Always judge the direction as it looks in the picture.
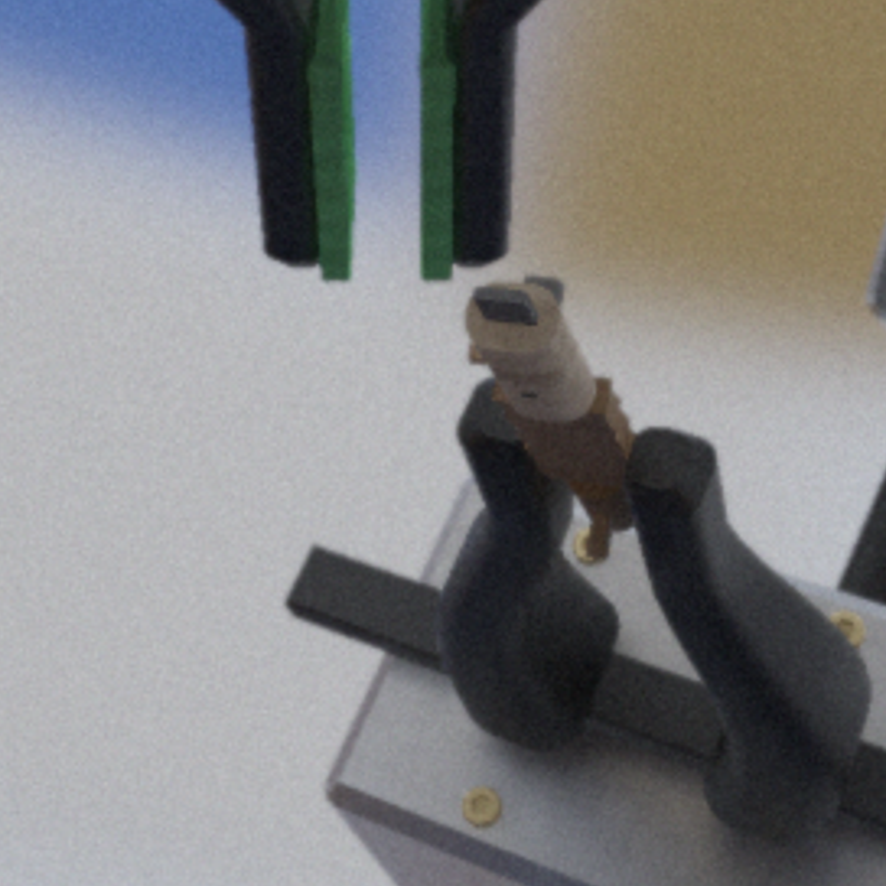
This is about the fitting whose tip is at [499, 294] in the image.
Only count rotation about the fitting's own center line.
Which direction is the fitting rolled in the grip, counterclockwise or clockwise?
Counterclockwise
